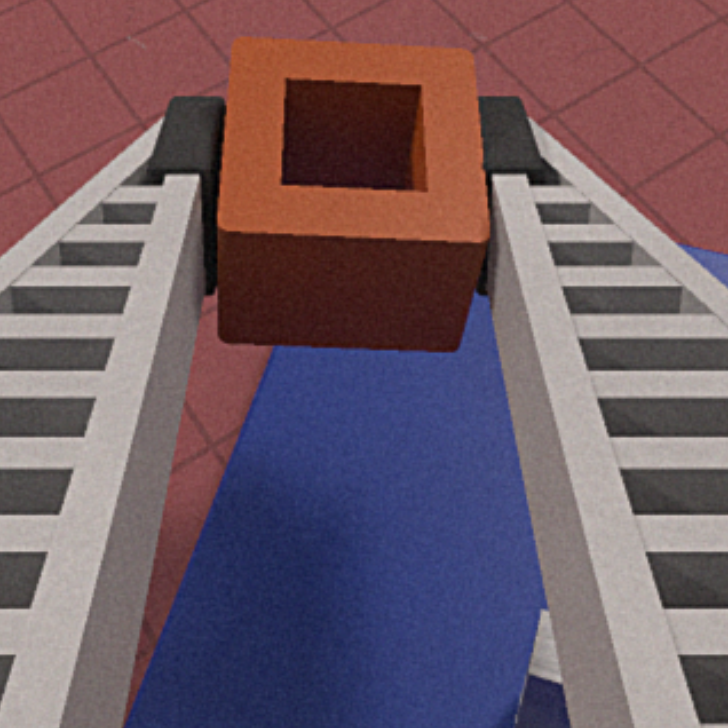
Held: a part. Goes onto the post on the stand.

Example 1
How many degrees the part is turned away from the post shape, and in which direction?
17° counterclockwise
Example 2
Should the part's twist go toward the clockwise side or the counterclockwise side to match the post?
clockwise
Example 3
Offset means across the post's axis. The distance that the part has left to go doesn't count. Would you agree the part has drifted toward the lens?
No
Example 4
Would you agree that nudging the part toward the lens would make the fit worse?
No
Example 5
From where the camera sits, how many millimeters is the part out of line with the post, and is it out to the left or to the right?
25 mm, to the left
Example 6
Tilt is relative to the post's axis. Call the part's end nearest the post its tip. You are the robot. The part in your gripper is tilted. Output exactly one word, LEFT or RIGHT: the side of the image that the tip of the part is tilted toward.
LEFT
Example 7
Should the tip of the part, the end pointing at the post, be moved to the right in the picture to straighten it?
Yes
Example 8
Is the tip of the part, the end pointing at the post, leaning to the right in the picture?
No
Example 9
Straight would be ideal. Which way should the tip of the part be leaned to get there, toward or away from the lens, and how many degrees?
Away from the lens, 3°
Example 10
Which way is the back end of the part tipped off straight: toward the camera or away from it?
The back end is tipped away from the camera.
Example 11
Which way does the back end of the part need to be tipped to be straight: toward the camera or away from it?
The back end needs to be tipped toward the camera.
